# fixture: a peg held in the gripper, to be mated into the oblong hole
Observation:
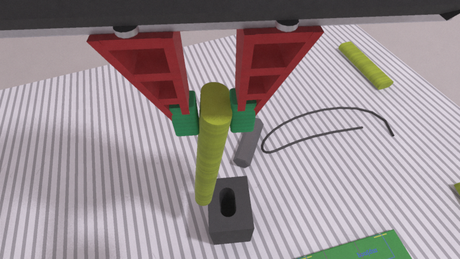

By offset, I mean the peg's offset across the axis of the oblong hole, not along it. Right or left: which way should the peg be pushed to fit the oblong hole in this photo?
It should be pushed to the right.

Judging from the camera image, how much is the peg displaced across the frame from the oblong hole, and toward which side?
15.3 mm toward the left

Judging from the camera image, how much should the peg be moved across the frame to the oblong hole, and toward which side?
15.3 mm toward the right

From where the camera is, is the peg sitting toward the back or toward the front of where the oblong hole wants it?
back

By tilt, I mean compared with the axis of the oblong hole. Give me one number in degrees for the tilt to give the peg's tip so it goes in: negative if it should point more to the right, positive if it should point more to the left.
-9.2°

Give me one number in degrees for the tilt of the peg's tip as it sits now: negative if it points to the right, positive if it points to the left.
+9.2°

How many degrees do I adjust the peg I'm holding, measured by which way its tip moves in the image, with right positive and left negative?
9.2°
